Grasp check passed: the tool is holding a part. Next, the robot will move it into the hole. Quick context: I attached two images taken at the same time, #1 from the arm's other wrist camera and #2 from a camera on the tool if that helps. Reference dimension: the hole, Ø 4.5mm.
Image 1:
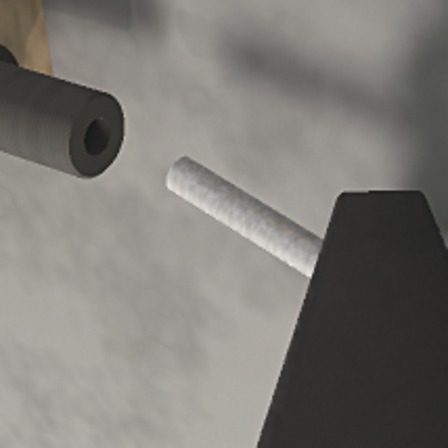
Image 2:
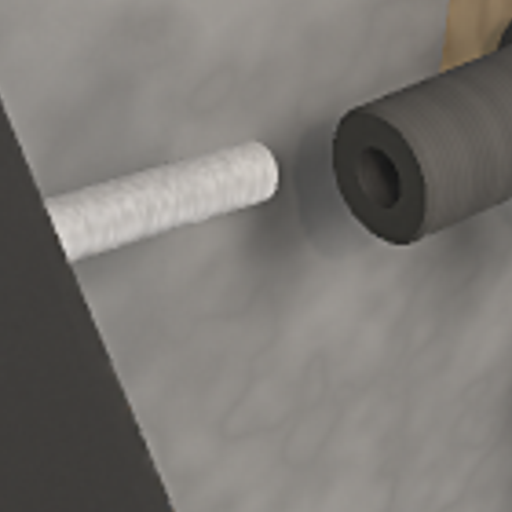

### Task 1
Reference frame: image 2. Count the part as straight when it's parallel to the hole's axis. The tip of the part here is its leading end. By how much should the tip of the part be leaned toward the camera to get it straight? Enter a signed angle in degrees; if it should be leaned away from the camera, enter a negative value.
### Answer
11°
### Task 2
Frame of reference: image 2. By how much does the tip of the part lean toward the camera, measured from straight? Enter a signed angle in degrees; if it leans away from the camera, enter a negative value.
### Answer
-11°
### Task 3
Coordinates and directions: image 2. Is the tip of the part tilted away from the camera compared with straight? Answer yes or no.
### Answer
yes
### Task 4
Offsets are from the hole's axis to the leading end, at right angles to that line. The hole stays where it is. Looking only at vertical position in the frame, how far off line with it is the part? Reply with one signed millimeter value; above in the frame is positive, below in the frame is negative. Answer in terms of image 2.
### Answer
+3.7 mm
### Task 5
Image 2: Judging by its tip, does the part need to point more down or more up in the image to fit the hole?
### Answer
up
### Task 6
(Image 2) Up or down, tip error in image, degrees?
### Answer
Down 4°
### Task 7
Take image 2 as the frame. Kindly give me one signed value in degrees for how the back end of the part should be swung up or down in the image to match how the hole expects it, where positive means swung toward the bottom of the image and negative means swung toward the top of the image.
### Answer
+4°
